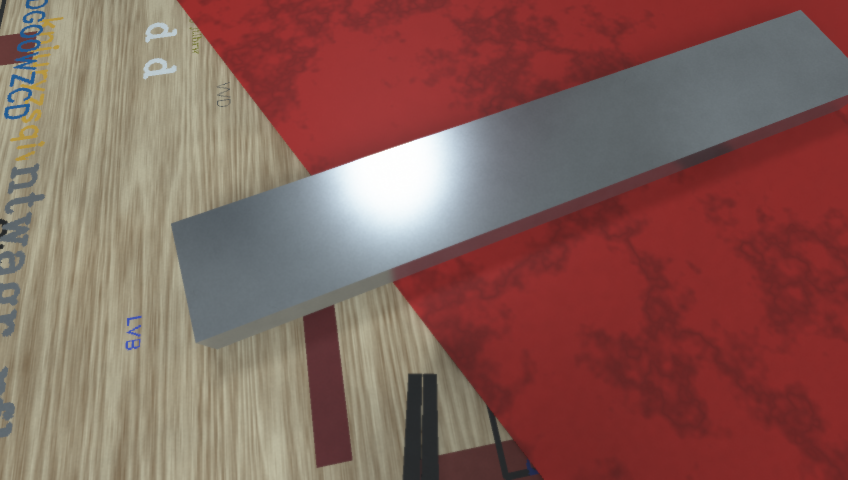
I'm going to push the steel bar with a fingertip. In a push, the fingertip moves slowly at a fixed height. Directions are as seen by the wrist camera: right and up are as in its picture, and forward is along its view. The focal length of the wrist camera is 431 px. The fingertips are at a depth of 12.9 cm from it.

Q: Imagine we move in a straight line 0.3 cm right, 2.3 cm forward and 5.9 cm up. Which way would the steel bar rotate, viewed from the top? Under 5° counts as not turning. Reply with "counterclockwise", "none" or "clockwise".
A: clockwise
